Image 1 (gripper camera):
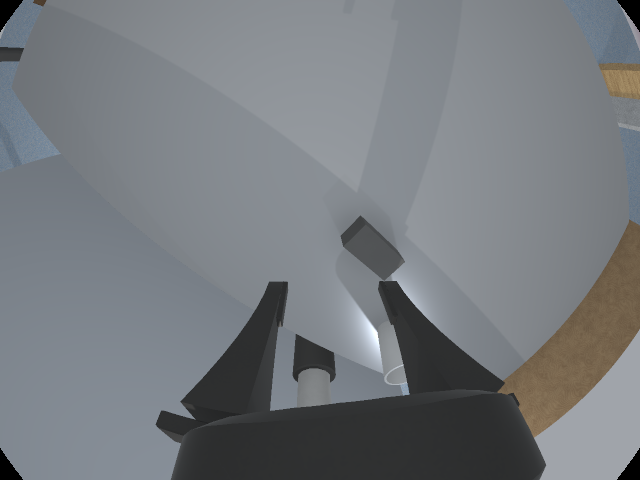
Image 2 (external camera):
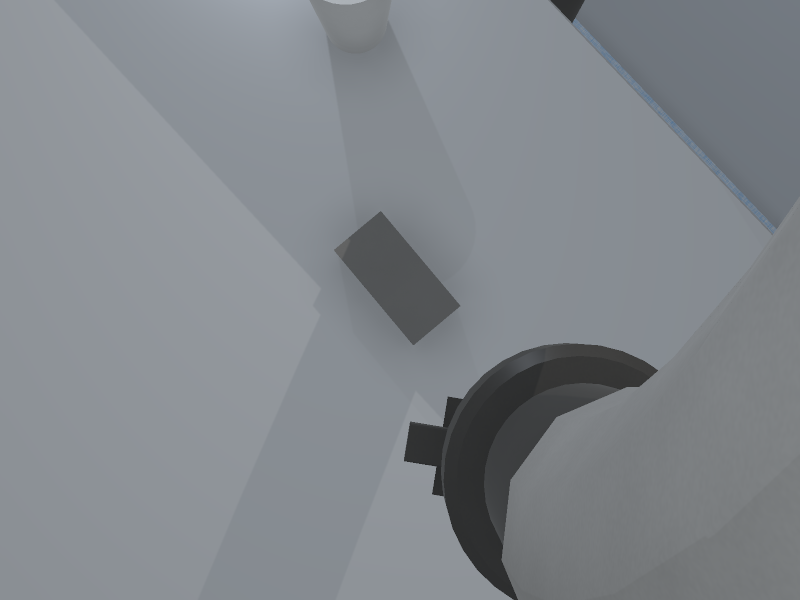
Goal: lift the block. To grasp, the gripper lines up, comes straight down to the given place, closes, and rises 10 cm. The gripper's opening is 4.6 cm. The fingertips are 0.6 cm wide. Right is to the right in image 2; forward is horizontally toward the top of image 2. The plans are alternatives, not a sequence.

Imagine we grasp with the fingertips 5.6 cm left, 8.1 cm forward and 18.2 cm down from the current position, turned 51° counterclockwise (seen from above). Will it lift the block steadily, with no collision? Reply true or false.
true

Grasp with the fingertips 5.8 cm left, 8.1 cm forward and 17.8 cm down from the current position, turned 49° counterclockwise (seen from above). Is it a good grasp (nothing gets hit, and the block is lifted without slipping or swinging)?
Yes

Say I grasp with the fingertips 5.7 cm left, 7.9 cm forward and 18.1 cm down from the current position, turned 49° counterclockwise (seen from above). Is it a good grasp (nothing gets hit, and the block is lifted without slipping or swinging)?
Yes
